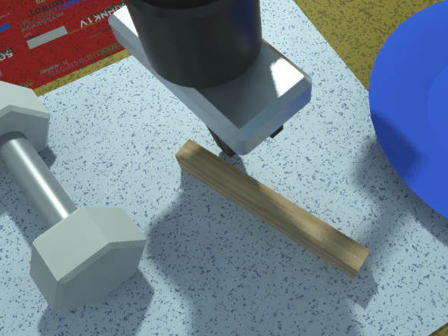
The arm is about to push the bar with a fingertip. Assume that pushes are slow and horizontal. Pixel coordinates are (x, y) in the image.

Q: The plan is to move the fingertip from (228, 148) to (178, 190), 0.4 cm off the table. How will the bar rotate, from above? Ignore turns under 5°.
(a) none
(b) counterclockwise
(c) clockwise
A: b
